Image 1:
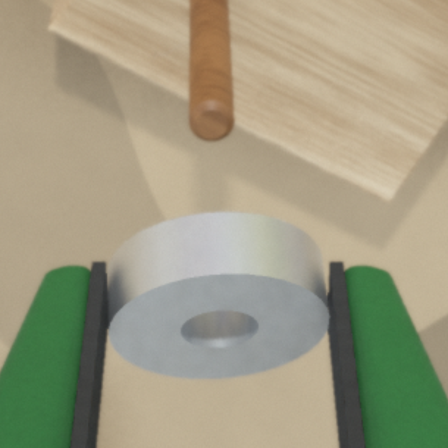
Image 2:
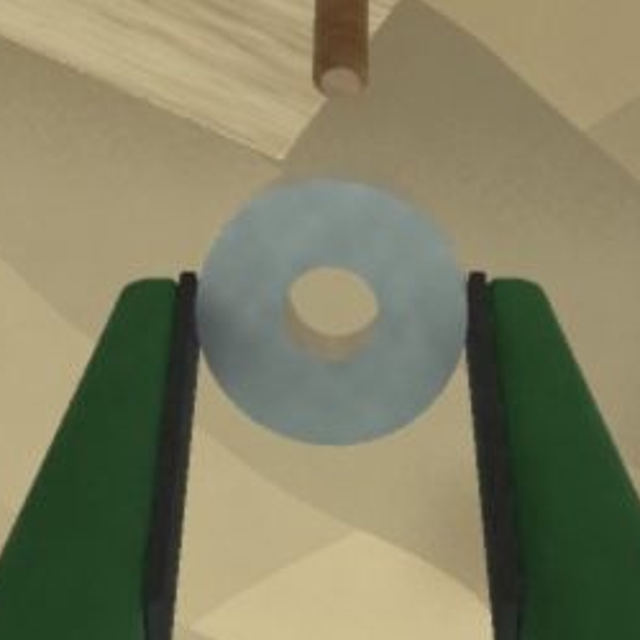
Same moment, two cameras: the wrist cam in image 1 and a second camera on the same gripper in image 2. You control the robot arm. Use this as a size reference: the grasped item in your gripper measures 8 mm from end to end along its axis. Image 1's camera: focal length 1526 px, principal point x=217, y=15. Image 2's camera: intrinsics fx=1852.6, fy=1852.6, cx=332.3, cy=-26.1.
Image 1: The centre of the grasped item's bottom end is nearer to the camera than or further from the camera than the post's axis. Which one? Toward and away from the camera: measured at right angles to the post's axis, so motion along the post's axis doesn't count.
Further
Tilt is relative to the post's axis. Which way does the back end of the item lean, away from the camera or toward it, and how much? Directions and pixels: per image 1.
Away from the camera, 28.6 degrees.
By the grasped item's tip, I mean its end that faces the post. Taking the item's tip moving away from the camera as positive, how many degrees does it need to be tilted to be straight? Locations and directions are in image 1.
28.6°
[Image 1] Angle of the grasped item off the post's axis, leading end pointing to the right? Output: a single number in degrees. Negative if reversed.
-2.8
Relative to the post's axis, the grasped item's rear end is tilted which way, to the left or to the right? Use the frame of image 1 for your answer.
Right
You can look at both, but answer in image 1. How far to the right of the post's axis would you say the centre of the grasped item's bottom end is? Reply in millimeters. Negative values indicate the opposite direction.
0
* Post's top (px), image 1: x=211, y=124
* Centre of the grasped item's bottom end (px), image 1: x=214, y=267
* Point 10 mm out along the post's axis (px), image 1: x=212, y=157
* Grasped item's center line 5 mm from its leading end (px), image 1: x=217, y=304
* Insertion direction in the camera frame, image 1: [-0.01, -0.38, 0.92]
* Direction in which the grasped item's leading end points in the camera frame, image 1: [-0.07, -0.77, 0.63]
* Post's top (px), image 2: x=340, y=83
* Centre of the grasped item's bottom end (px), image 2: x=336, y=290
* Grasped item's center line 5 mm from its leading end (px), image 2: x=332, y=304
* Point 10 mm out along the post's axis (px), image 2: x=339, y=138
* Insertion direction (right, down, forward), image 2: [0.01, -0.56, 0.83]
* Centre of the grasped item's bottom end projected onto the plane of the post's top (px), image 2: x=339, y=73
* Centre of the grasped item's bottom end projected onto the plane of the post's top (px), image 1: x=212, y=133
